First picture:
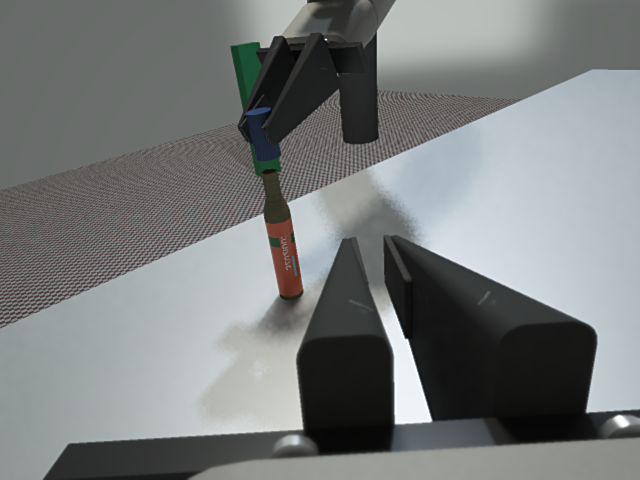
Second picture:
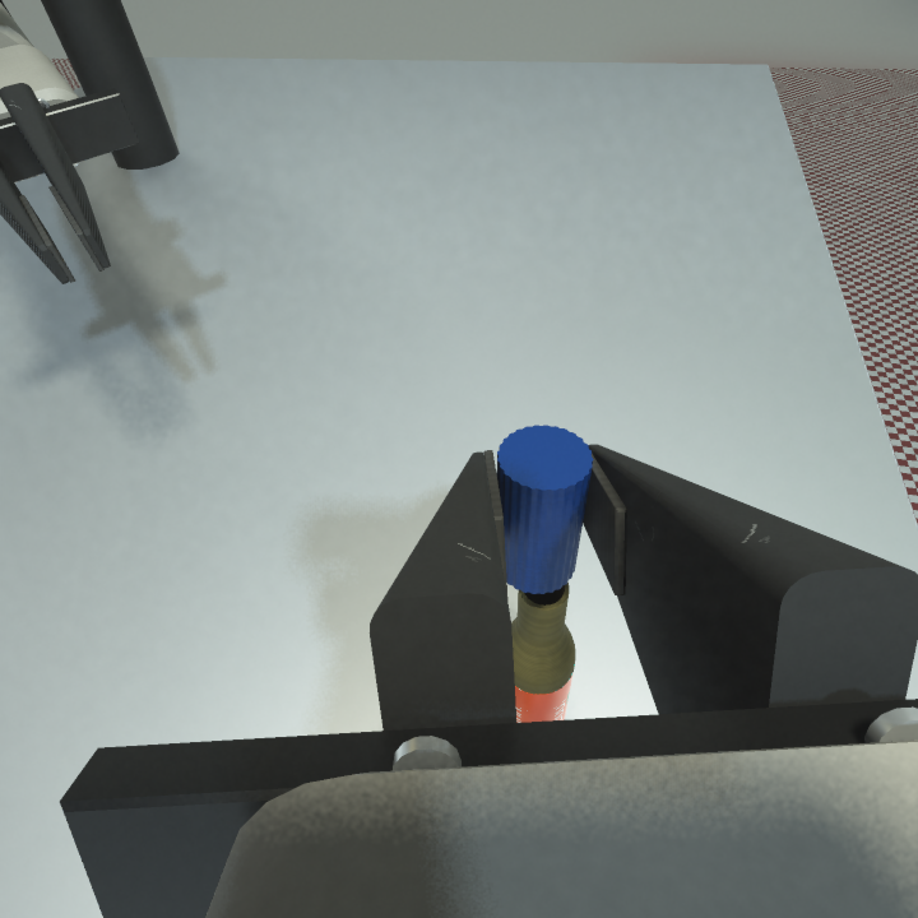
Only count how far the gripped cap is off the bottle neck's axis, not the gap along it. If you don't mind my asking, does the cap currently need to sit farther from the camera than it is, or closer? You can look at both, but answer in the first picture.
farther
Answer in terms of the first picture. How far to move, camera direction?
1.6 mm away from the camera.
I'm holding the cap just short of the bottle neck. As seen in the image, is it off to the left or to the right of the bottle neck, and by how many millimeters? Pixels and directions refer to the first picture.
To the right, 1.6 mm
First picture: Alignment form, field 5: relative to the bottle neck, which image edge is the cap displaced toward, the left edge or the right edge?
Right edge
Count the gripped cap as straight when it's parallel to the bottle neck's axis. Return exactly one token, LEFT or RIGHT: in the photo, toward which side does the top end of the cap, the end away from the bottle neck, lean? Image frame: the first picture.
LEFT
